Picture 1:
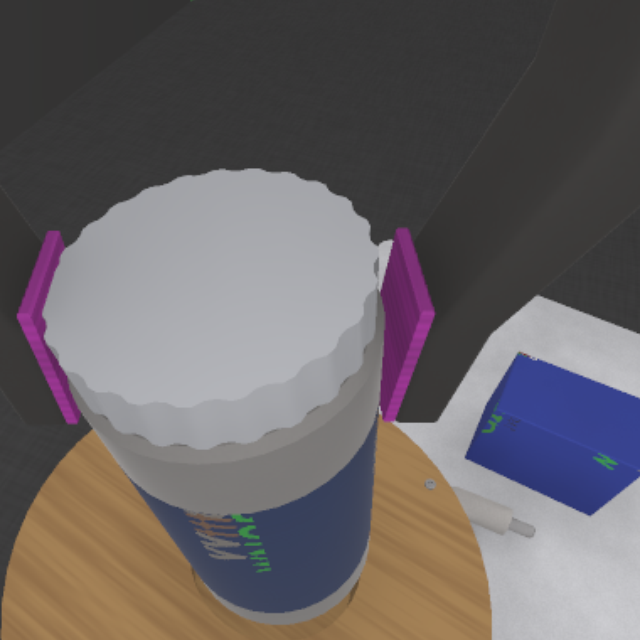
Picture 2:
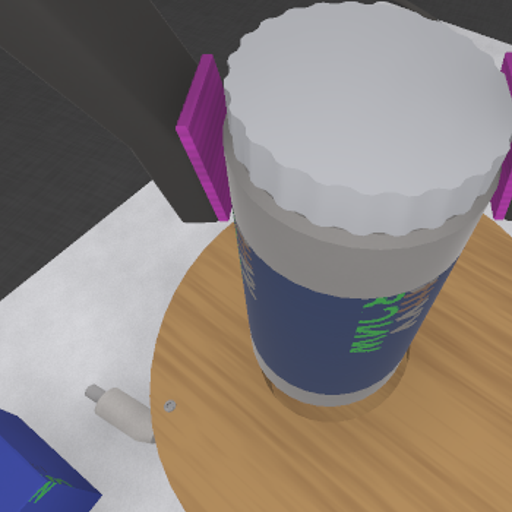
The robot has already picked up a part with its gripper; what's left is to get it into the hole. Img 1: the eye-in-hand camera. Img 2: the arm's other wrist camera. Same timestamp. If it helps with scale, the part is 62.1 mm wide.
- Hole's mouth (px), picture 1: (275,549)
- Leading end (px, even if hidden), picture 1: (279,532)
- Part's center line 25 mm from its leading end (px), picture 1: (271,503)
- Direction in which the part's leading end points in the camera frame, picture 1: [0.16, 0.59, 0.79]
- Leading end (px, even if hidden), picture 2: (330,325)
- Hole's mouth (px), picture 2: (335,339)
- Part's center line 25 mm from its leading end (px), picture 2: (335,298)
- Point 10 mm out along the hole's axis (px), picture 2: (333,330)
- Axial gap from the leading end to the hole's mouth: 16 mm
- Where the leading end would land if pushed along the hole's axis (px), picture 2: (333,340)
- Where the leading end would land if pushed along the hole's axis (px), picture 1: (277,548)
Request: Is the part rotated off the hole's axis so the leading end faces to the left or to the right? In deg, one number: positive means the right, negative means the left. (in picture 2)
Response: -8.5
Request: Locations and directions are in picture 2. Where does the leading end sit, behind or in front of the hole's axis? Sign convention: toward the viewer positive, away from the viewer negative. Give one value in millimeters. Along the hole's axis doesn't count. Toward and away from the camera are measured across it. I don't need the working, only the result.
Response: 0
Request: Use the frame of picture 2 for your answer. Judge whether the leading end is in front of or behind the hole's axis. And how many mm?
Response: 0 mm
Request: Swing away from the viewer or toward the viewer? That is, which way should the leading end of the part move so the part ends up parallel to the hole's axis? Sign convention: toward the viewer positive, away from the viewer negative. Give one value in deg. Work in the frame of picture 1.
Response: 1.6
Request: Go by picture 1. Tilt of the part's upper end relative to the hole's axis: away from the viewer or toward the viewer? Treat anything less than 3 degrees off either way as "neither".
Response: neither
